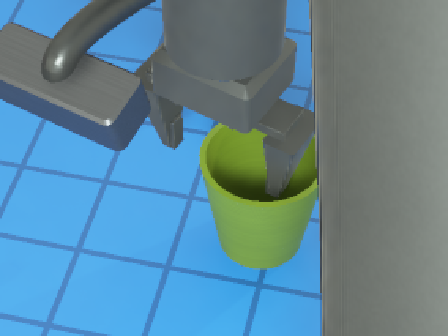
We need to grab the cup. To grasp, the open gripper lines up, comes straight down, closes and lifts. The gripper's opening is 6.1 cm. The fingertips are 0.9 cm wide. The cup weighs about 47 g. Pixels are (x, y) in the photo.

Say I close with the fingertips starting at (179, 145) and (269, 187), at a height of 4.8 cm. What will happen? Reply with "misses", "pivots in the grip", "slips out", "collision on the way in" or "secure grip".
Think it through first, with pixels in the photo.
Way in: clear.
The fingers overlap it by 2.2 cm from their tips.
Width at the pads: 0.7 cm
Once gripped, the pads press on it about 10° from head-on.
Weight: about 47 g
Center of mass: (261, 200), 3.2 cm horizontally from the middle of where it's gripped
The pads can hold that.
Answer: secure grip
